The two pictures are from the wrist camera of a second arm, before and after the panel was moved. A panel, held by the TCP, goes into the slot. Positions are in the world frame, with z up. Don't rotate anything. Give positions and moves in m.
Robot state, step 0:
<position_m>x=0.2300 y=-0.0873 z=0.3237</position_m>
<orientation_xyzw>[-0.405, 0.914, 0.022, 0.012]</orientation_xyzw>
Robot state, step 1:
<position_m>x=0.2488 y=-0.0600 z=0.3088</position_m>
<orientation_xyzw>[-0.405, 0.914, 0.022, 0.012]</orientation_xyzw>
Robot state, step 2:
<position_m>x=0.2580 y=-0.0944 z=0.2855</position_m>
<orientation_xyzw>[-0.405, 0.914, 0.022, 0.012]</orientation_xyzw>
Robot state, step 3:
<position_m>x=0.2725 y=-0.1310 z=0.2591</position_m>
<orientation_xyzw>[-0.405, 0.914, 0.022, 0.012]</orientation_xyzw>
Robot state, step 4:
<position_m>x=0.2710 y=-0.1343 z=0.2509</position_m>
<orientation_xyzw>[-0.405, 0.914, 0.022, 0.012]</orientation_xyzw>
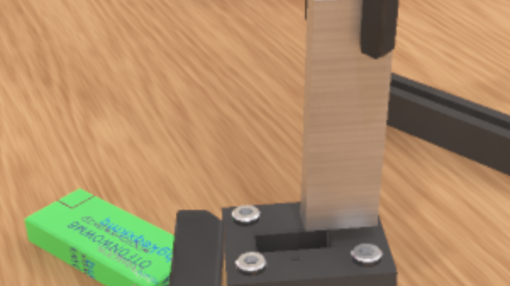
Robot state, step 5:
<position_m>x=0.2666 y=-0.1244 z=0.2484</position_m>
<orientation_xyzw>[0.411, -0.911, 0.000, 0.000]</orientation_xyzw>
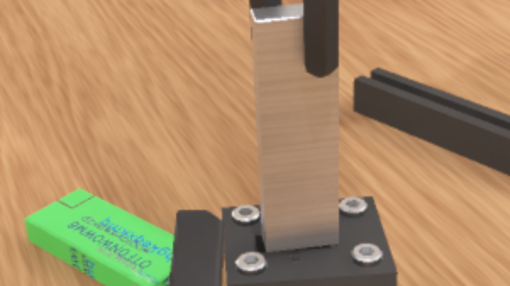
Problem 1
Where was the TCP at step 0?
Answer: x=0.2300 y=-0.0873 z=0.3237
